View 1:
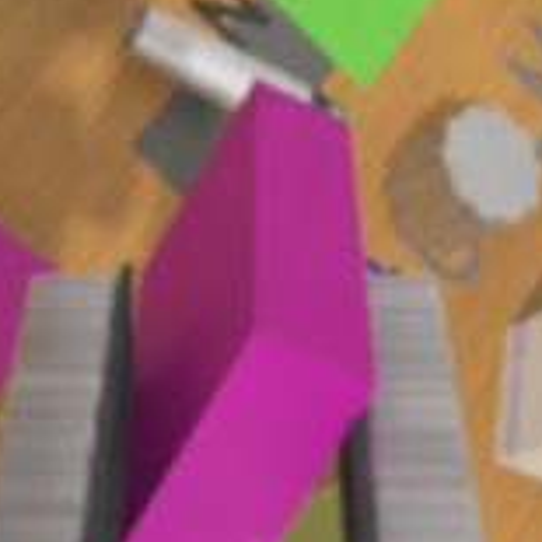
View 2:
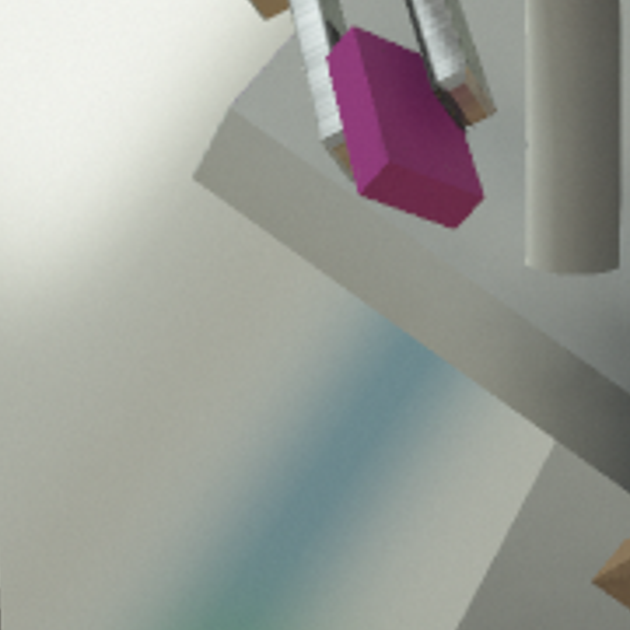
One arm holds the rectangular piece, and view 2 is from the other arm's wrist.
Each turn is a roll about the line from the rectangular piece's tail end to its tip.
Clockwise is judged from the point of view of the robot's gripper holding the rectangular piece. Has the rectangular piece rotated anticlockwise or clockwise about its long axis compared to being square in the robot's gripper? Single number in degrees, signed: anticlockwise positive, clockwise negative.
-28
